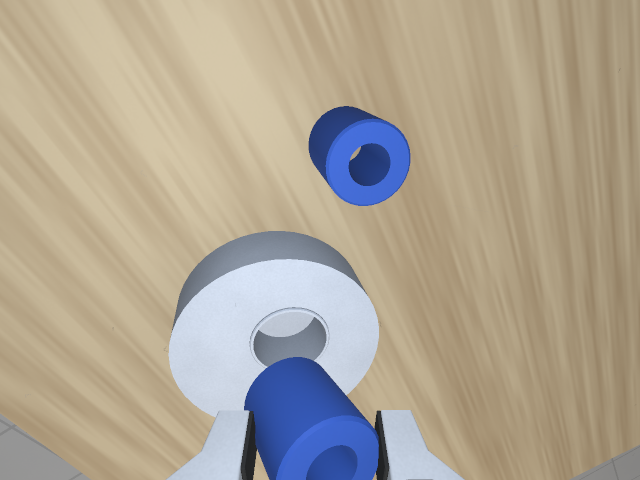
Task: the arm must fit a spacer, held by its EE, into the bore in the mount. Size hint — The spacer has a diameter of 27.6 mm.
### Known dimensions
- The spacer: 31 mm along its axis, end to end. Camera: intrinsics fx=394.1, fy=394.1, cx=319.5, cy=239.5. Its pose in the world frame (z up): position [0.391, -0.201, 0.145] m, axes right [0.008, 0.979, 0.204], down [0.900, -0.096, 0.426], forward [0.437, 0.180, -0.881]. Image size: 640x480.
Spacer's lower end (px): (288, 399)
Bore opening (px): (290, 342)
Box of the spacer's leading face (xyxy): [244, 357, 329, 440]
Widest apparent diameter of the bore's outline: 74 px
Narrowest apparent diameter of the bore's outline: 57 px
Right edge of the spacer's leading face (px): (329, 382)
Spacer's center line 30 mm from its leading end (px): (331, 469)
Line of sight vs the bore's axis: 41°
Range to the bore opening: 15.7 cm
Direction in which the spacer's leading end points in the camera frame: [-0.41, -0.19, 0.89]
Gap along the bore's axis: 32.4 mm
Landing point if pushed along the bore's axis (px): (277, 331)

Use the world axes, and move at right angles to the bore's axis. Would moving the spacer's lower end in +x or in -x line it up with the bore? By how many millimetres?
+x, 5.9 mm

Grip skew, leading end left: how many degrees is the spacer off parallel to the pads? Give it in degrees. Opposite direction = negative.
23

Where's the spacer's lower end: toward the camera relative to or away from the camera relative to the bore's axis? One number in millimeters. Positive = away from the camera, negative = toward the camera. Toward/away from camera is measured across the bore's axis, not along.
-6.3

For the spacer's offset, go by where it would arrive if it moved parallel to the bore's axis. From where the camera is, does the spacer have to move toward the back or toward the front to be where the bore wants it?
back

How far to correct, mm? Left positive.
-4.2 mm

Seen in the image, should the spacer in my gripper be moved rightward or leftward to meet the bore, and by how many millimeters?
Rightward, 4.2 mm

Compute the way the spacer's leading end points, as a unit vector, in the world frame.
[0.21, -0.22, -0.95]

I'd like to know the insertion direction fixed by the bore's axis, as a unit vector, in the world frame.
[0.00, 0.00, -1.00]

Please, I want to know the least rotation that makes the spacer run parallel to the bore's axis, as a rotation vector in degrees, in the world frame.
[13, 12, 0]

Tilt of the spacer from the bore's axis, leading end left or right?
Left

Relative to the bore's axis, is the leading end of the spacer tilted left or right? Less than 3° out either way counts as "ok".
Left

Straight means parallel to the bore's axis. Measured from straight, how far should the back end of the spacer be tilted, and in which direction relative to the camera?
11°, away from the camera

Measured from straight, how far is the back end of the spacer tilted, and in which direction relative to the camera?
11°, toward the camera
